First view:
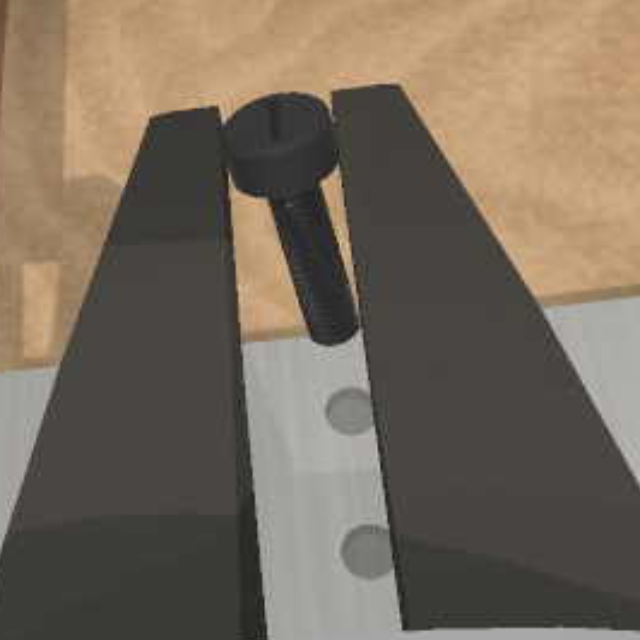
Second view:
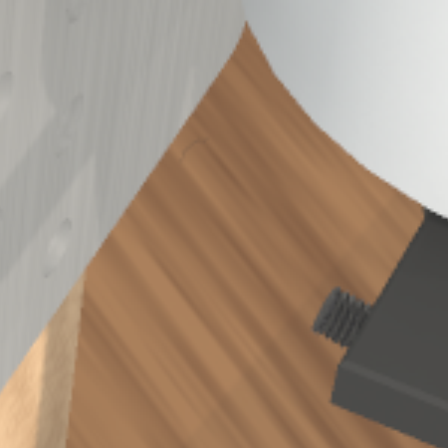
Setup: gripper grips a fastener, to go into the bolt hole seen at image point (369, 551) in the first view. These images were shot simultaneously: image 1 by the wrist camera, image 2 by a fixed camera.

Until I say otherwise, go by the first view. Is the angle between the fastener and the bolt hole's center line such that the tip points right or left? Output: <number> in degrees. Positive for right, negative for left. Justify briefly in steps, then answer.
Tip at (335, 329)
20 mm back along its center line: (291, 184)
If it were straight, that would be at (321, 223)
The difference has a component of 25.9 px left
At about 9.97 px/mm, that's 25.9 / 9.97 = 2.6 mm
Its rear end leans asin(2.6 / 20) = 7° that way, so its tip points right
=> +7

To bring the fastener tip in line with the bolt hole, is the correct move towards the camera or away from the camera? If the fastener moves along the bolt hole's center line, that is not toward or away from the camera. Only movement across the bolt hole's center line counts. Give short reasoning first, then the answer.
The first view: tip at (335, 329), bolt hole at (369, 551)
The second view: tip at (324, 308), bolt hole at (69, 125)
Let g be the gap along the axis, d the offset away from the first view's camera, and s the offset to the right in the first view
s ≈ -1.0 mm
In the first view it looks 24.1 mm out along the axis: 0.37 g + 0.93 d + 0.01 s = 24.1
In the second view it looks 33.9 mm out along the axis: 0.96 g + 0.19 d - 0.19 s = 33.9
Solving: g = 32.5 mm, d = 13.0 mm
=> towards

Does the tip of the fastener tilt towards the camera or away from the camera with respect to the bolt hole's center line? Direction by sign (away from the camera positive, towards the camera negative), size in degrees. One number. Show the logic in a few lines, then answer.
If it were straight, the fastener would be seen about 32° from end-on
It's seen about 50° from end-on
Its rear end leans 50 - 32 = 18° away from the camera, so its tip points towards the camera
=> -18

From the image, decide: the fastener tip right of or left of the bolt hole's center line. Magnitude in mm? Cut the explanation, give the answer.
left, 1.0 mm
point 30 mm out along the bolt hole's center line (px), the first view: (357, 444)
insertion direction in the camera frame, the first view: [0.12, 0.59, 0.80]
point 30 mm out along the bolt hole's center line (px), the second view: (318, 224)
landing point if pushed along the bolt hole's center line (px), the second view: (64, 202)
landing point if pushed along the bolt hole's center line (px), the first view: (351, 457)

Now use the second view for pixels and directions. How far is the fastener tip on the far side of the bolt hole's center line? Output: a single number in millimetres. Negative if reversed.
+10.3

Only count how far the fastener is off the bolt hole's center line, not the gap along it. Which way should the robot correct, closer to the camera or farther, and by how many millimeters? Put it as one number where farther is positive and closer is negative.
-10.3 mm
